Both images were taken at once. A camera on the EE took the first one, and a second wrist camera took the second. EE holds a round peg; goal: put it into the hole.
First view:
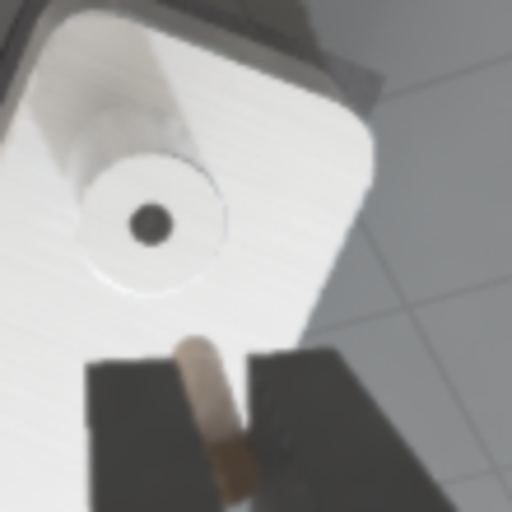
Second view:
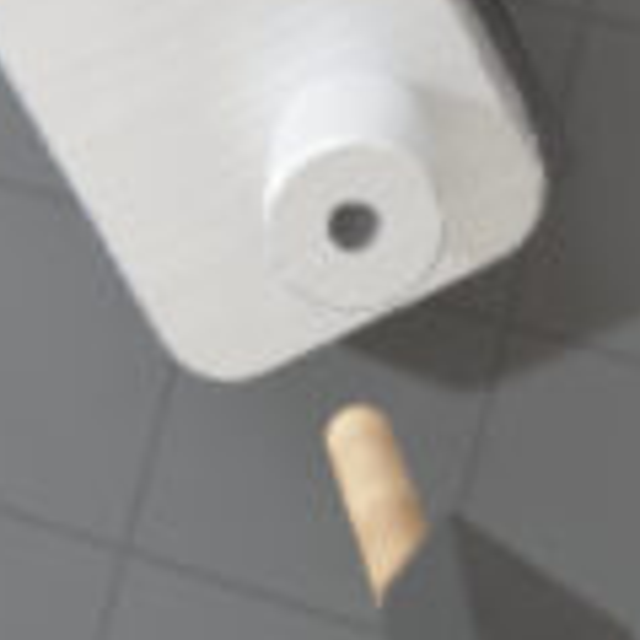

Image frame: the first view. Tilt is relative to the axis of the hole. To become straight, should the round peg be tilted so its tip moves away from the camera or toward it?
It should be tilted so its tip moves toward the camera.
